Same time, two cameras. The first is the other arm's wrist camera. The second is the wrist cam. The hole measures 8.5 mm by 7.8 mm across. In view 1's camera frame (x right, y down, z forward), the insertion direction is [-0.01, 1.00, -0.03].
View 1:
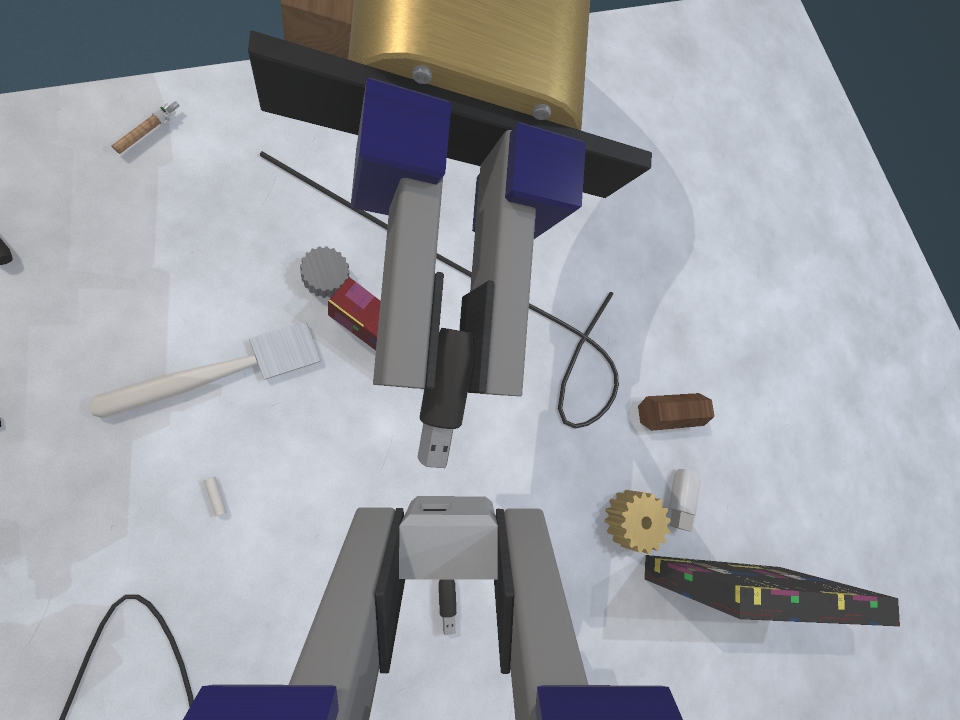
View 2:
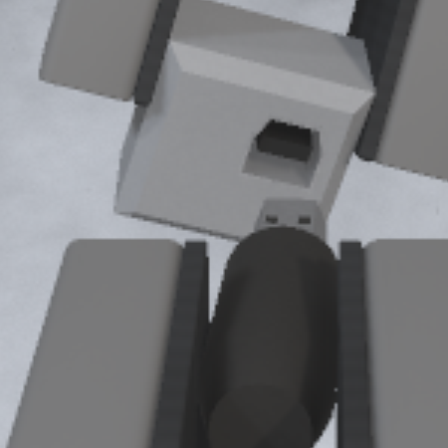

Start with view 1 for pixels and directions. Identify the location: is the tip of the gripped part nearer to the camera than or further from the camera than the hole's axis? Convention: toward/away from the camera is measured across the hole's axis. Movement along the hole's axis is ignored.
Further
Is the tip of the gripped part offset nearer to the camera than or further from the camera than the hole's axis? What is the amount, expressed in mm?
2.3 mm further
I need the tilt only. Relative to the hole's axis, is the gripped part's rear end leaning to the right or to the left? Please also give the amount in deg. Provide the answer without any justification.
9.0° right
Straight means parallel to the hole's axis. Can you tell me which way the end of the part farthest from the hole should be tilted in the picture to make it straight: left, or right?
Left
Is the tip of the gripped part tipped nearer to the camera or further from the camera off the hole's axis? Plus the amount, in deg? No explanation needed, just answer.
8.5° further
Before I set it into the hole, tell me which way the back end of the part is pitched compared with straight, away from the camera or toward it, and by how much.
Toward the camera by 8.5°
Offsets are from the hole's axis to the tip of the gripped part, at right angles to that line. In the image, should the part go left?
No
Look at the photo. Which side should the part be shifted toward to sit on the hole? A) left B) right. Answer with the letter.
B
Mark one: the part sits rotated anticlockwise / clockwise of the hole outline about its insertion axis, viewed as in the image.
anticlockwise
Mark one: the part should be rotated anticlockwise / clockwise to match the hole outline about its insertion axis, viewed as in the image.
clockwise
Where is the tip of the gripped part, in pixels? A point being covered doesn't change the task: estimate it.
(433, 463)
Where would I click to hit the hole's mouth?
(434, 507)
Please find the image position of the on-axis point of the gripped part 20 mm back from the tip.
(445, 395)
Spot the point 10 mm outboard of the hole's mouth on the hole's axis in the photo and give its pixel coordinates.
(435, 471)
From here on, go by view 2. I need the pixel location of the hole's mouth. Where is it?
(285, 152)
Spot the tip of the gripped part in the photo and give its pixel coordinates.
(291, 229)
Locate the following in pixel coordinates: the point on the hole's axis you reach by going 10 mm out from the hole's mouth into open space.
(289, 201)
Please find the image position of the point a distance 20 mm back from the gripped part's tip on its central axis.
(277, 319)
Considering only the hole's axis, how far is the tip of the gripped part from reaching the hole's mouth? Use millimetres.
11.9 mm
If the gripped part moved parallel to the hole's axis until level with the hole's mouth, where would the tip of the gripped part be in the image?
(285, 170)
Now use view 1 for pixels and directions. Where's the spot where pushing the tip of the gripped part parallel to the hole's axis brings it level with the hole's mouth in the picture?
(432, 505)
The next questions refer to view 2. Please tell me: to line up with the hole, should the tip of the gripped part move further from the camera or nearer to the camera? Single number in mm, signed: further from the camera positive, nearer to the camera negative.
-2.4
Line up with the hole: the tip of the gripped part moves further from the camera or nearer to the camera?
Nearer
